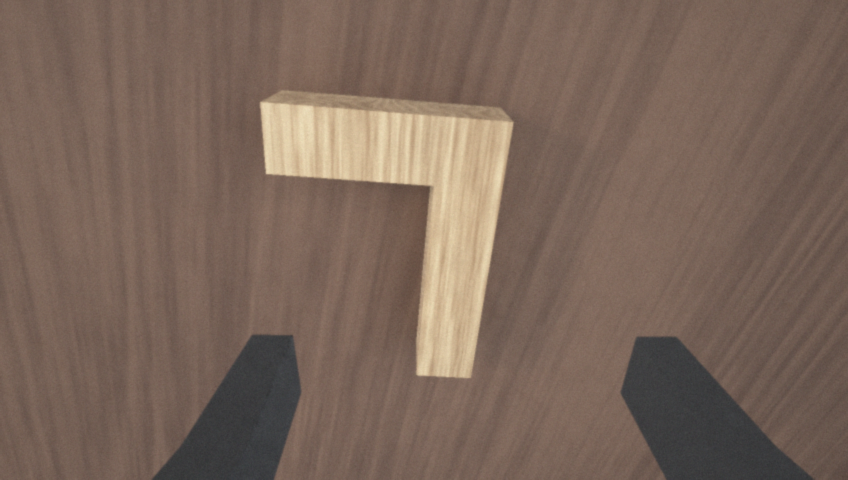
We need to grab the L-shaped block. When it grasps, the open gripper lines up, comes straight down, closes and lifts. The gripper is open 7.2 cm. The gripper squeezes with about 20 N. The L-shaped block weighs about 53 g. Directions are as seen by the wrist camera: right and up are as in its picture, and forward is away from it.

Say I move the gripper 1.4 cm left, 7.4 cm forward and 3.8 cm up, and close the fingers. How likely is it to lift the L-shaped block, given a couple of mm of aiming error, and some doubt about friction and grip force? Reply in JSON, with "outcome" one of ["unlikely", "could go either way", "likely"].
{"outcome": "likely"}
